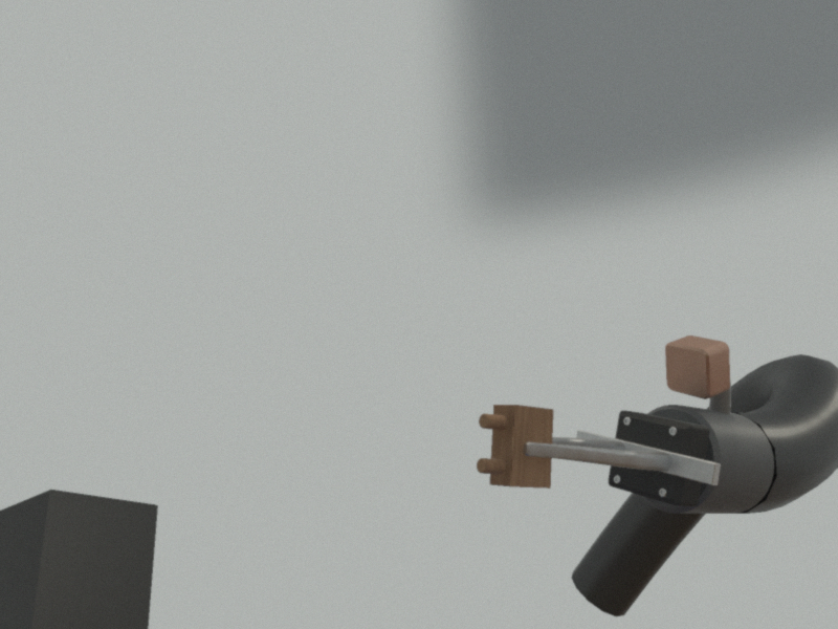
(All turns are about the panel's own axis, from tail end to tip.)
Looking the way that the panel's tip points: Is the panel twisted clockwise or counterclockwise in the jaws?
clockwise
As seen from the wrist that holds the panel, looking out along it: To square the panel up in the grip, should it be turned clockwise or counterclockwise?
counterclockwise
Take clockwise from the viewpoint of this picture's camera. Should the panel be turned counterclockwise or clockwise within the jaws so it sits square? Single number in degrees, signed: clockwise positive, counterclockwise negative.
10
